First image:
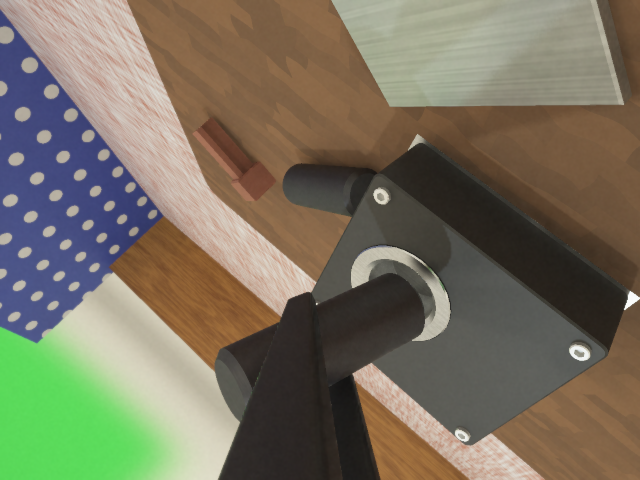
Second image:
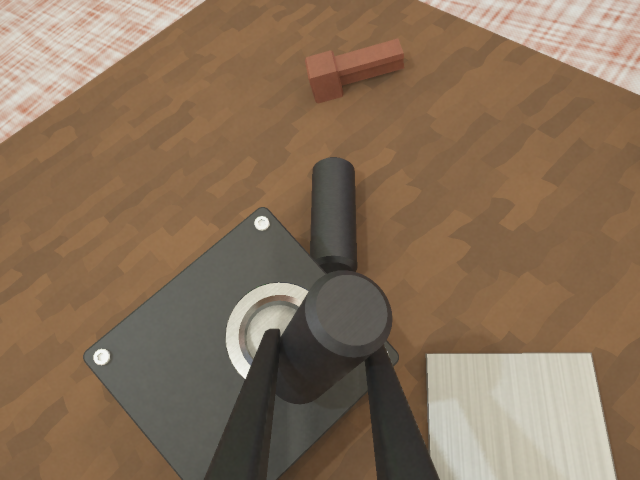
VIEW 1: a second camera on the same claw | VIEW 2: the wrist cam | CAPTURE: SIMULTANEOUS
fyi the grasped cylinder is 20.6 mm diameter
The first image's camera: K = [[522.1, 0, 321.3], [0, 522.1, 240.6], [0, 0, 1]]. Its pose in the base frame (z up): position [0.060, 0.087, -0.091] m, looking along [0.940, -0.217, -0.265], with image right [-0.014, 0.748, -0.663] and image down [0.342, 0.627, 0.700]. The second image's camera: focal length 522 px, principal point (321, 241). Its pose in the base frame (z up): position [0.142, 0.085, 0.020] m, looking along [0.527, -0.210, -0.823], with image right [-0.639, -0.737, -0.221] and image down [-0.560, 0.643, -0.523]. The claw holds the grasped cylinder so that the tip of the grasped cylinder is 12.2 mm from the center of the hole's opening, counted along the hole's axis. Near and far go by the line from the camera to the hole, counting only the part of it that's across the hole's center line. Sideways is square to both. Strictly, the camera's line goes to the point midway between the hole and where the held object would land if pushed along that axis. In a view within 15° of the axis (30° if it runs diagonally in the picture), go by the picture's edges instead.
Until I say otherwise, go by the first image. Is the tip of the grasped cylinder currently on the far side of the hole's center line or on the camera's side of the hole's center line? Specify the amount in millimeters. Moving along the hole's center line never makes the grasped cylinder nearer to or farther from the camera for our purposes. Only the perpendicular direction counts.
Camera's side, 12.5 mm
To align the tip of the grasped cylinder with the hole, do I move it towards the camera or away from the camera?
Away
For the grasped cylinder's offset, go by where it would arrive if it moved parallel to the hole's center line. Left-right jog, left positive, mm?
3.2 mm
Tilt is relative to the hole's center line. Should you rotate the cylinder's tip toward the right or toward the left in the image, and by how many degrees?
Toward the left, 17°
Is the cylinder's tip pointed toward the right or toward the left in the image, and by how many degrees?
Toward the right, 17°
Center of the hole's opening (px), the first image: (396, 295)
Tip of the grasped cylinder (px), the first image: (404, 303)
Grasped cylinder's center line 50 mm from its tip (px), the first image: (256, 378)
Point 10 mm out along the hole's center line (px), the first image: (381, 312)
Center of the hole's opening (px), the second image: (279, 335)
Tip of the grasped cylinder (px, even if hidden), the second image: (297, 371)
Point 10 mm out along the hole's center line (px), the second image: (280, 334)
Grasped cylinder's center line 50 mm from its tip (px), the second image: (342, 319)
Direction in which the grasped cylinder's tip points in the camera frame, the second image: [-0.25, 0.46, 0.85]
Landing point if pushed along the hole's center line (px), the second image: (295, 370)
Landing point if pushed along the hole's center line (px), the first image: (423, 281)
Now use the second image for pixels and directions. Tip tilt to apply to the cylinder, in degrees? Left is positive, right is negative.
-10°
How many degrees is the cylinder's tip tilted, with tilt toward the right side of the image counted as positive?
-10°
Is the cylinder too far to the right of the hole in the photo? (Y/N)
Y
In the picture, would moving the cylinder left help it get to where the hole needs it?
Yes
